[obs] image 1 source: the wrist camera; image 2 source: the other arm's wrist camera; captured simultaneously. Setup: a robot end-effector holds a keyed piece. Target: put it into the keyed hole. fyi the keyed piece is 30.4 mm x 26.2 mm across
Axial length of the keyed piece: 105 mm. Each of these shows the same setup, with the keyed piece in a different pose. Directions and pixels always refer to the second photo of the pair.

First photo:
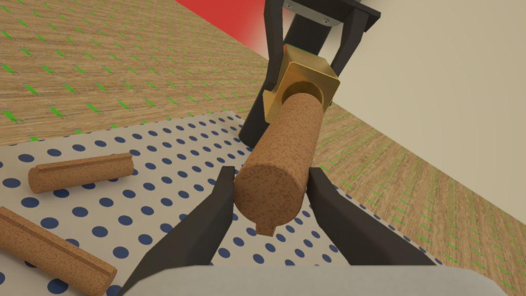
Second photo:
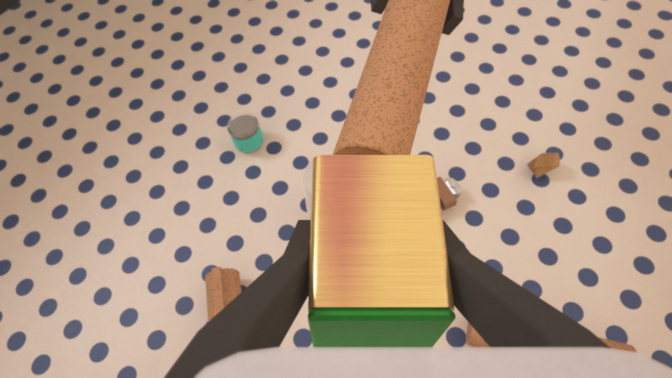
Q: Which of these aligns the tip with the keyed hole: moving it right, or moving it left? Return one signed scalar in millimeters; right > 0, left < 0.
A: 0.3

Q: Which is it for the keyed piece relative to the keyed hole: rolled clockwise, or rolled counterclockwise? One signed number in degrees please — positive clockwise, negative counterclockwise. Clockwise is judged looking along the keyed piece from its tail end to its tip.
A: -20

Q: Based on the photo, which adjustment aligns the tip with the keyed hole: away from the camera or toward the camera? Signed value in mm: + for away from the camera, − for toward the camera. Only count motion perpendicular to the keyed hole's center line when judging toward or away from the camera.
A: -3.2

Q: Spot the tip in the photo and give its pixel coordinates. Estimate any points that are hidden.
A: [367, 168]

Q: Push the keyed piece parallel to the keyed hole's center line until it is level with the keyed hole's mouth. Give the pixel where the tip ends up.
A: [368, 197]

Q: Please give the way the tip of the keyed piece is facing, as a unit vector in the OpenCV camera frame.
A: [-0.28, 0.83, -0.48]

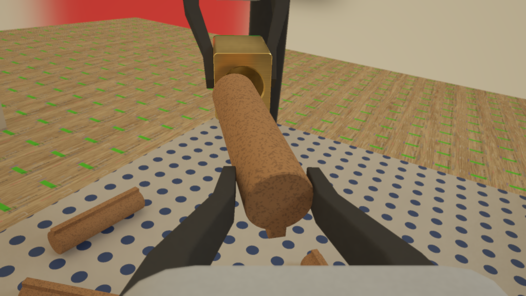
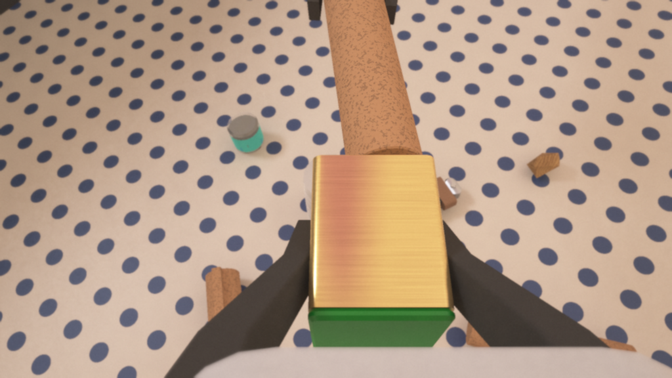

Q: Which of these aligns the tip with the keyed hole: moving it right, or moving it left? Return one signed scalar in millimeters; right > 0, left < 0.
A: -6.1

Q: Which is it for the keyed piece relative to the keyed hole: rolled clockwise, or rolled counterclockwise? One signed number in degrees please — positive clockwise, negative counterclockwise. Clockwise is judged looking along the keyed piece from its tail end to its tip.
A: 0

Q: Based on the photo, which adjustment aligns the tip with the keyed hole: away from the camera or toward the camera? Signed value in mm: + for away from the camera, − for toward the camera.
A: -1.2

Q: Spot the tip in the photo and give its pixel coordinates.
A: [386, 170]

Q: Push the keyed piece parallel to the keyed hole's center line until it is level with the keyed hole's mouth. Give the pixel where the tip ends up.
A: [387, 193]

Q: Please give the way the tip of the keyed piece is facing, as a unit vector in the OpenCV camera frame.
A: [0.10, 0.85, -0.52]

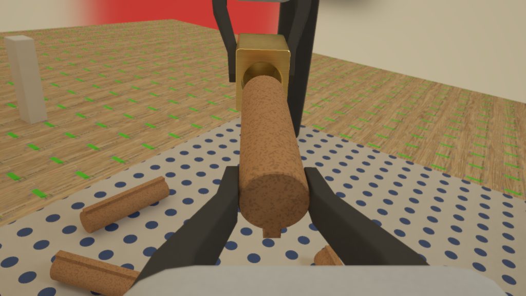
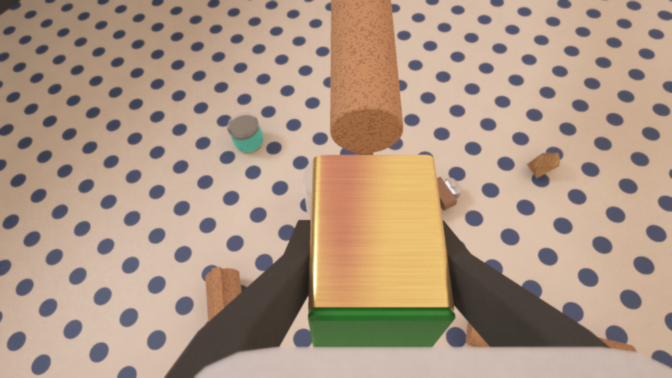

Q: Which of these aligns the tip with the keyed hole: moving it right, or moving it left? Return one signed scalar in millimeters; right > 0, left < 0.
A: 0.0

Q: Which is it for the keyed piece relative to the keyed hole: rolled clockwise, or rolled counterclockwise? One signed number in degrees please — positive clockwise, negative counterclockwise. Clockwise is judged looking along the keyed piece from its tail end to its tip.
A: 0

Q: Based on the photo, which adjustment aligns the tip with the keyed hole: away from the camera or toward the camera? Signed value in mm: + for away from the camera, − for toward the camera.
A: 0.0

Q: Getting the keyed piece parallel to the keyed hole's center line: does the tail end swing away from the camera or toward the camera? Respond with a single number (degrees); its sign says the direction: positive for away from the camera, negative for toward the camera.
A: 0

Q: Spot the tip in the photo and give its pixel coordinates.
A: [366, 132]

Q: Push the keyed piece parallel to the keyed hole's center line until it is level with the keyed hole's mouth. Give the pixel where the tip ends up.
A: [369, 193]

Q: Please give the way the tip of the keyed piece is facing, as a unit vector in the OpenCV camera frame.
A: [0.00, 0.86, -0.52]

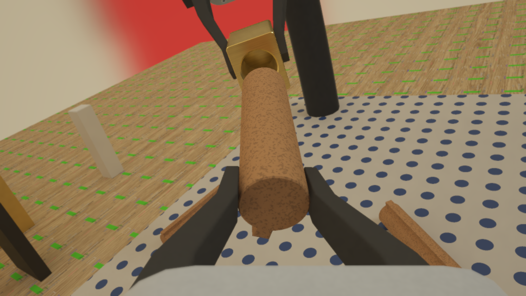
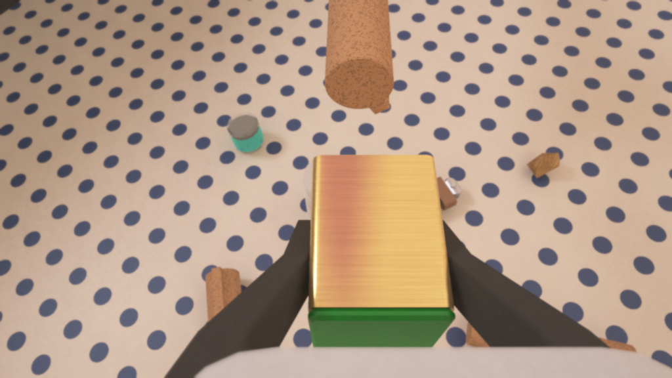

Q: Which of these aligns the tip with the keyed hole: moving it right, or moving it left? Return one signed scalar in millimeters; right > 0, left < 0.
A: 2.0

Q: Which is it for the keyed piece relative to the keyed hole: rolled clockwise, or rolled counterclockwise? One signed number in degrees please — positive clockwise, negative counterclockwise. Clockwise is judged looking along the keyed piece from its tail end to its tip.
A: 35

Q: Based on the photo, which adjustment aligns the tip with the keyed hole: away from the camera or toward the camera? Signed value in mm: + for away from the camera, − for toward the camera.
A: 1.9

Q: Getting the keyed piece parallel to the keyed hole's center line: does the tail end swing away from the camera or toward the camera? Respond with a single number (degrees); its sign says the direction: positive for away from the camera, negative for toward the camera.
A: -3

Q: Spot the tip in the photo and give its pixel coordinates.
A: [359, 85]

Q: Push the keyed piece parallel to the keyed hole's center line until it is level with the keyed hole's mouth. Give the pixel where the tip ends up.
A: [362, 190]

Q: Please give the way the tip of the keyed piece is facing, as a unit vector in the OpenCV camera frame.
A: [-0.02, 0.82, -0.57]
